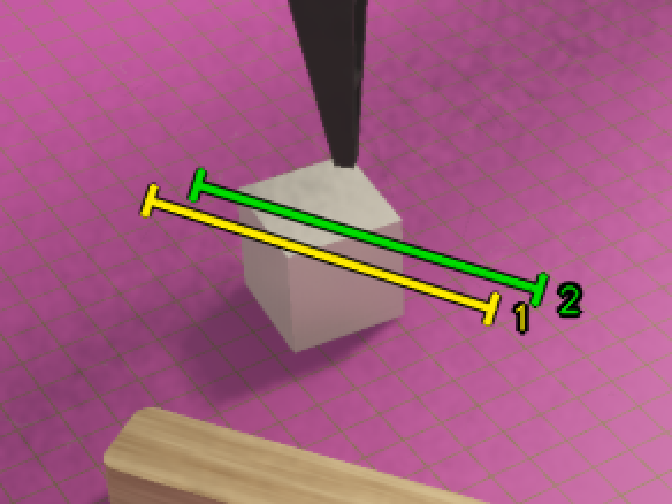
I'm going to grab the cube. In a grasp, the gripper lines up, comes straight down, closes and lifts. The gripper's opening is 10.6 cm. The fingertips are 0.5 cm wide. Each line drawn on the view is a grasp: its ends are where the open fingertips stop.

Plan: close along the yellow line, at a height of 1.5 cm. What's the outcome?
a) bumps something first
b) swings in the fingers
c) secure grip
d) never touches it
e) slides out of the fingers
c
